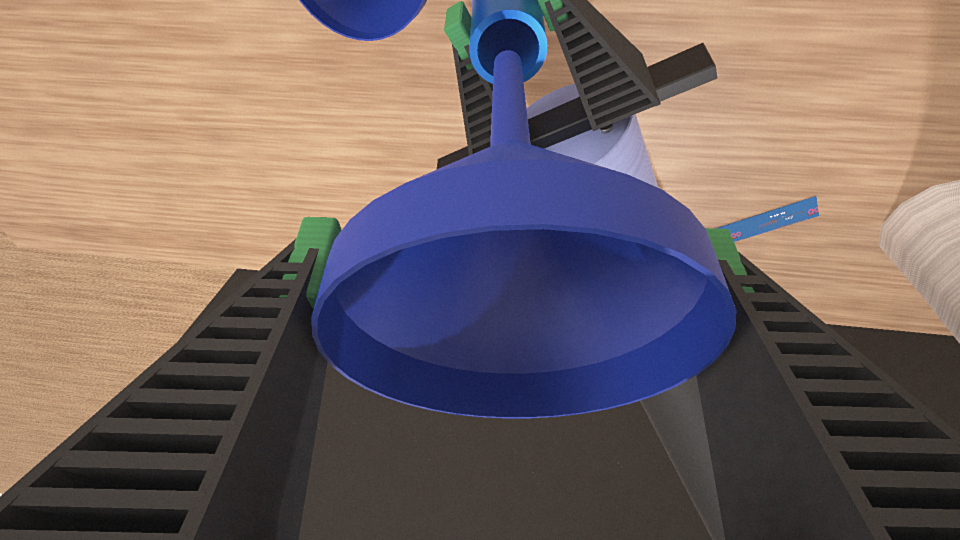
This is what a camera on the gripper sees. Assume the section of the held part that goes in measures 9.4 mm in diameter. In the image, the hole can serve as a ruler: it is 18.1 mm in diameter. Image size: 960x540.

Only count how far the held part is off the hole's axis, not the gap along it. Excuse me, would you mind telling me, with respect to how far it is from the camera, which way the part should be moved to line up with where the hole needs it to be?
Farther from the camera
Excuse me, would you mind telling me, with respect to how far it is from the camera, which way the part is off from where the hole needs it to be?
Too near the camera
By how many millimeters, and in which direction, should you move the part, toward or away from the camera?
2 mm away from the camera
